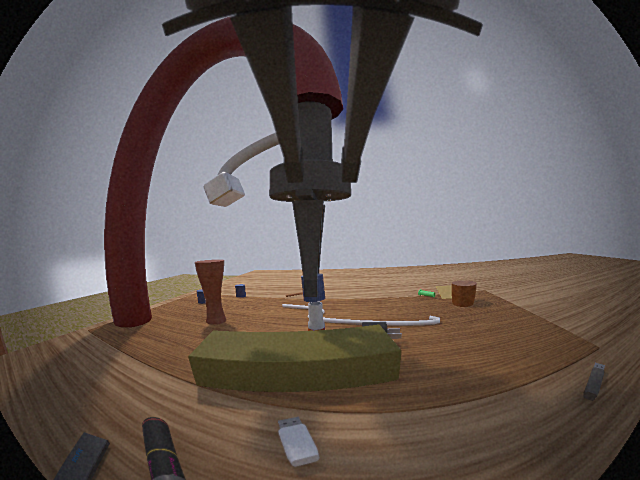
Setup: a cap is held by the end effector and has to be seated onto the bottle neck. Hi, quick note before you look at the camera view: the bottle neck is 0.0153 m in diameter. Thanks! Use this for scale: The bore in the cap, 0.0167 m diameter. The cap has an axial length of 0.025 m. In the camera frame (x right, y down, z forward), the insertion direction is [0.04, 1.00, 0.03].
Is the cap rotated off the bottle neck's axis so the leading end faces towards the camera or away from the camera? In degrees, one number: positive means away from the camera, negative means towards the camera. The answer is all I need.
-2

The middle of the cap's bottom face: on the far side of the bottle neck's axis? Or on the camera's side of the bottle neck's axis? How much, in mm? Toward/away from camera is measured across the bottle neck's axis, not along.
Can't tell exactly from this view: somewhere between 16.0 mm to the camera's side and 0.0 mm. I'd look again from closer, or from another side.
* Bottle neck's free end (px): (315,303)
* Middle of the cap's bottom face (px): (314,299)
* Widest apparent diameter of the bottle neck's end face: 14 px
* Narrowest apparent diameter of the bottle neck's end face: 4 px
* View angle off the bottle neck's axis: 73°
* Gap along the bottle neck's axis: 7.2 mm
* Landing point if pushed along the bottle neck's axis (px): (314,306)
